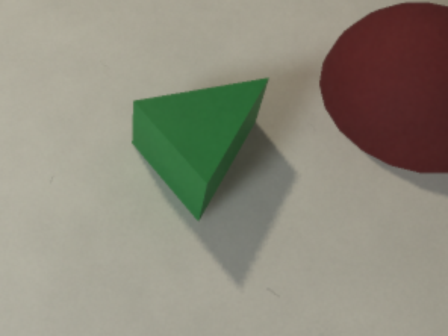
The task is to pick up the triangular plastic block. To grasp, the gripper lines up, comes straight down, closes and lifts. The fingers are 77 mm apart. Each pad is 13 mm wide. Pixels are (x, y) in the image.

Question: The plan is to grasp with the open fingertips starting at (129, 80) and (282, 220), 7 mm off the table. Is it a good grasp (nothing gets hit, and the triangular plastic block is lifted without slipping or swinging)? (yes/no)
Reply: yes
